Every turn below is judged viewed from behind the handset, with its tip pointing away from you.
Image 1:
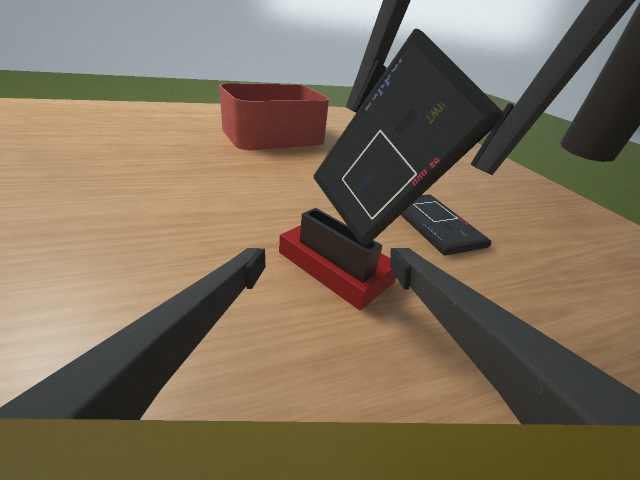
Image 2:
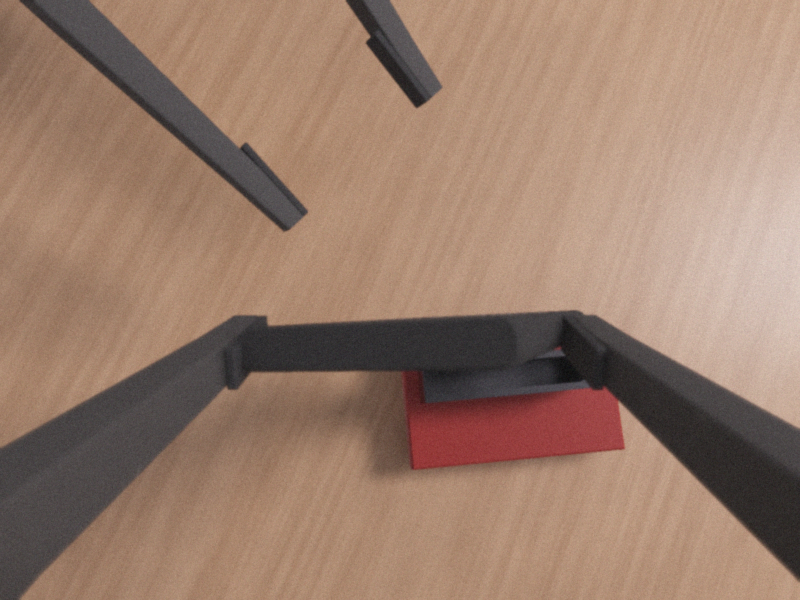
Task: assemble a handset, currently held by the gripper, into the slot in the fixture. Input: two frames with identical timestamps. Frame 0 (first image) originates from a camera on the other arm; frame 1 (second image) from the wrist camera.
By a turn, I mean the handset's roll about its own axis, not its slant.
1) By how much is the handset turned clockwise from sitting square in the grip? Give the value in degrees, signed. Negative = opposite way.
-3

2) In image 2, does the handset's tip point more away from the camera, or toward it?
Away

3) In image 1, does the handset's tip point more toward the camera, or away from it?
Away
